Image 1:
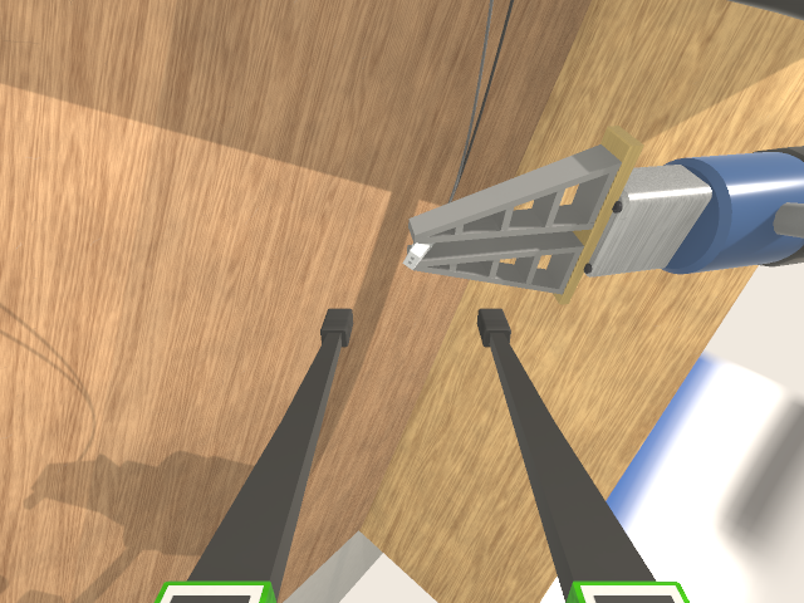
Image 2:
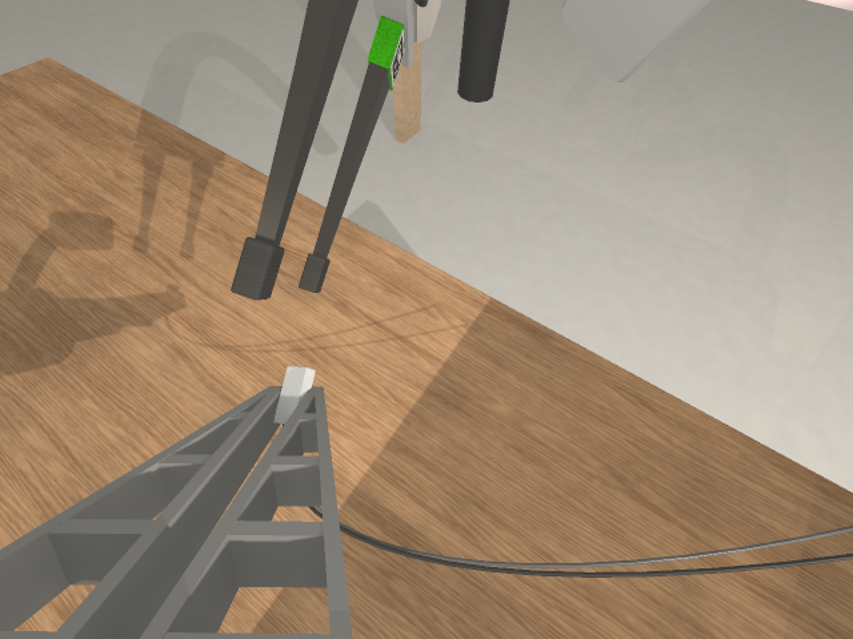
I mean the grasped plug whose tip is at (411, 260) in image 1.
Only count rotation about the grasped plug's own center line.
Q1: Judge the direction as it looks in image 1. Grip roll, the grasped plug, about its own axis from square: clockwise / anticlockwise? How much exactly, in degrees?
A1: Clockwise, 19.8 deg
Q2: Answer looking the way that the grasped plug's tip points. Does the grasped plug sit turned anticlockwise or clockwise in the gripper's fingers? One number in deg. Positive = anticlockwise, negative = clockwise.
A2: +19.8
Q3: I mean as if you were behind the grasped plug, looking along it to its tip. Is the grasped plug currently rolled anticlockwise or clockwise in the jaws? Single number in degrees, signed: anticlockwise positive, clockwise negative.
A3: +19.8
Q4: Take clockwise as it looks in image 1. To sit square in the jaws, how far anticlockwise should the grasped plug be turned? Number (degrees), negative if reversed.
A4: +19.8
